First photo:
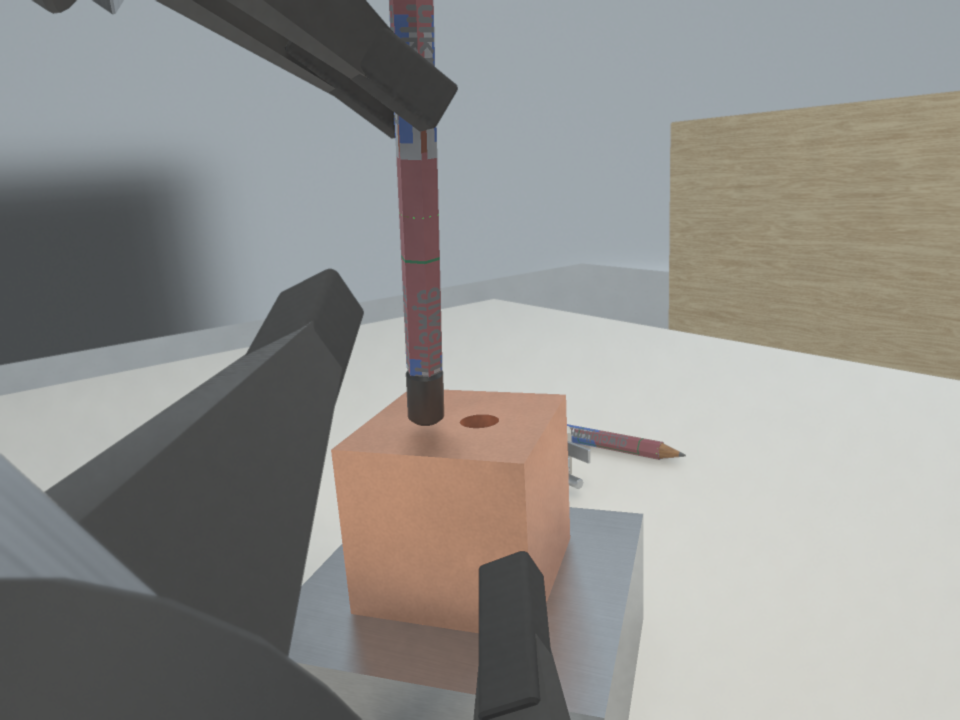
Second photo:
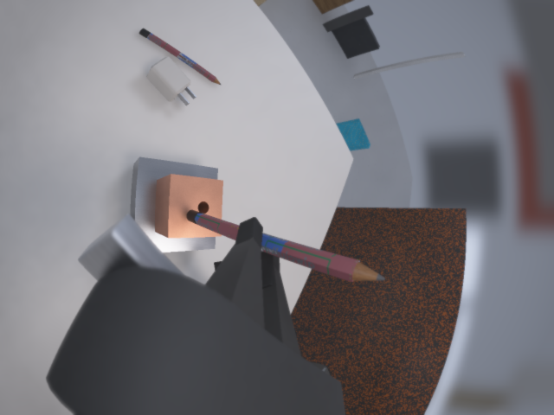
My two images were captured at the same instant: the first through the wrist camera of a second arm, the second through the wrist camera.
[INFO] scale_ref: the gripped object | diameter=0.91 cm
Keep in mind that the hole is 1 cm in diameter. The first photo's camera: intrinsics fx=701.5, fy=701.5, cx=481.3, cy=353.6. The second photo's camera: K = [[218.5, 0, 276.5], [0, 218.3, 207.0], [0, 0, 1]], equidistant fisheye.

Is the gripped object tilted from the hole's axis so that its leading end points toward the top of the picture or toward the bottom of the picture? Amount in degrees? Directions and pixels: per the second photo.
up, 8°
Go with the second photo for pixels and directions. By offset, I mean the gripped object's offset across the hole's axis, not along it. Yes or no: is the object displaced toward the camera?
Yes
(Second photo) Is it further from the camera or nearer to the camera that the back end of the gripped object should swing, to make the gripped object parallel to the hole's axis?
nearer
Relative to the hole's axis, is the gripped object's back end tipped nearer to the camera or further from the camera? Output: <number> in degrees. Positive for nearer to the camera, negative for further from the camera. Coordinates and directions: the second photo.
-6
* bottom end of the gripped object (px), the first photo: (426, 418)
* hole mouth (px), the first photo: (479, 421)
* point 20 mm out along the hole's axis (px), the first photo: (474, 344)
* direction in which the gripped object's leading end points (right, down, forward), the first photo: [0.00, 0.91, 0.41]
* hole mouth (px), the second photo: (203, 207)
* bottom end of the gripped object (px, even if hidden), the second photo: (190, 215)
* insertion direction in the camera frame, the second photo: [-0.71, -0.01, 0.70]
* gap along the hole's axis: 2.3 mm
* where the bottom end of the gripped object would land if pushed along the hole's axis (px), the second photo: (189, 215)
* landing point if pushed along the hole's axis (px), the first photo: (426, 427)
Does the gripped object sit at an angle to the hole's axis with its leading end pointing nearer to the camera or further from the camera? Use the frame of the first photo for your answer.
further
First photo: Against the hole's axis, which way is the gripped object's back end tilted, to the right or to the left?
right
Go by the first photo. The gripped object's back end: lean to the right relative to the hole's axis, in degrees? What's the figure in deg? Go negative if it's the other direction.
+3
